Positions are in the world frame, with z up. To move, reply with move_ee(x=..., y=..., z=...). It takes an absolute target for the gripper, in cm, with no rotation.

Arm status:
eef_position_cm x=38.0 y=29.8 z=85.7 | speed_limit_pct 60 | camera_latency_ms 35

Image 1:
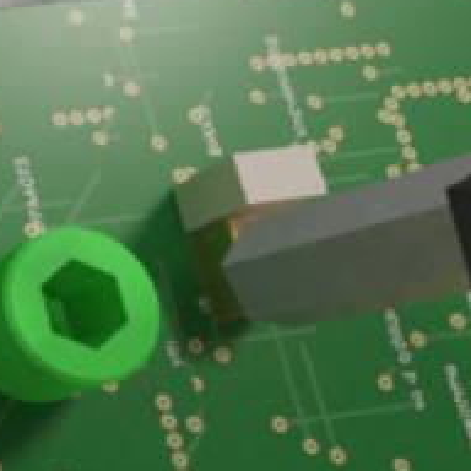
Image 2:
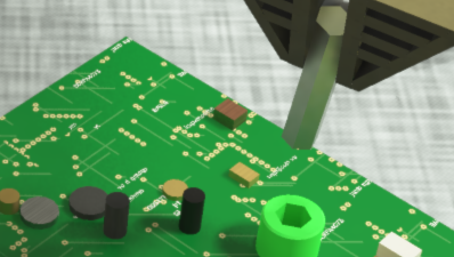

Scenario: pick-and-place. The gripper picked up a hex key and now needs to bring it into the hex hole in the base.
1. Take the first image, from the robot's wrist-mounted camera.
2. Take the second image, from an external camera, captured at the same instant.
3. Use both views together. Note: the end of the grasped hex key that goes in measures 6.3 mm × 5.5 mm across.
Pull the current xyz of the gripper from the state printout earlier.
x=38.0 y=29.8 z=85.7
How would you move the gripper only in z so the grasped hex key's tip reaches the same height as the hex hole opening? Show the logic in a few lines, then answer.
Now at x=38.0 y=29.8 z=85.7
Move by x=0.0 y=0.0 z=-2.0
x: 38.0 + 0.0 = 38.0
y: 29.8 + 0.0 = 29.8
z: 85.7 - 2.0 = 83.7
Answer: move_ee(x=38.0, y=29.8, z=83.7)
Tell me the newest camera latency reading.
35 ms
